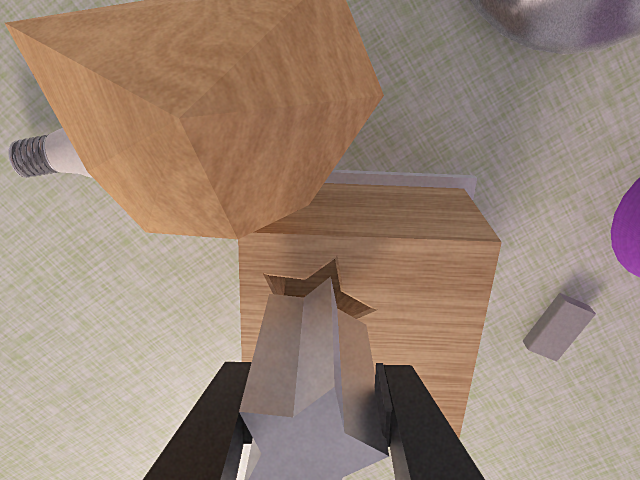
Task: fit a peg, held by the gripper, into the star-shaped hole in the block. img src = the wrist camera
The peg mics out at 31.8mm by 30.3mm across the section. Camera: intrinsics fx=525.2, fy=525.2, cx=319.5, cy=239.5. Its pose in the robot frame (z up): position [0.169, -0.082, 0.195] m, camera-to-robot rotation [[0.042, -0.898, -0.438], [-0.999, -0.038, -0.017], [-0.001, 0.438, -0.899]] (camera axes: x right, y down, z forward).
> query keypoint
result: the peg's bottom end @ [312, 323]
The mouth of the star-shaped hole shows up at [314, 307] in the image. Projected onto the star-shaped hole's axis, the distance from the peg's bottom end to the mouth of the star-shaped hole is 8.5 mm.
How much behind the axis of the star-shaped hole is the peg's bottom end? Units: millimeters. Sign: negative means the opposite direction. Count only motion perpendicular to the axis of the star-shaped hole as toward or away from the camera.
0.4
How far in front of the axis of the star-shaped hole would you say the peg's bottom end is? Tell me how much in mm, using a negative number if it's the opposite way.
-0.4
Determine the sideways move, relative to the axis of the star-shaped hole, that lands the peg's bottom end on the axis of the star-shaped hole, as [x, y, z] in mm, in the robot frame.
[0.4, -0.3, 0.0]
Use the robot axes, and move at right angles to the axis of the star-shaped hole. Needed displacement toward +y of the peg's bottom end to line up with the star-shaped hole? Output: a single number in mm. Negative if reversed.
-0.3
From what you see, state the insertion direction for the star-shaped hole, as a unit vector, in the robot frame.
[0.00, 0.00, -1.00]
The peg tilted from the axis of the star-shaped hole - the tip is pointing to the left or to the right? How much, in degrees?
right, 0.5°
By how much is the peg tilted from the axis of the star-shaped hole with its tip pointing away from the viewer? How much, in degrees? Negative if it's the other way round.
9.1
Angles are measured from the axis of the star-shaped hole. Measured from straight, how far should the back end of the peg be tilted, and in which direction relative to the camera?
9.1°, away from the camera
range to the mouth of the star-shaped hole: 17.3 cm
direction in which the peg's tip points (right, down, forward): [0.01, -0.29, 0.96]
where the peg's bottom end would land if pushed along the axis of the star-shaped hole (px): [313, 308]
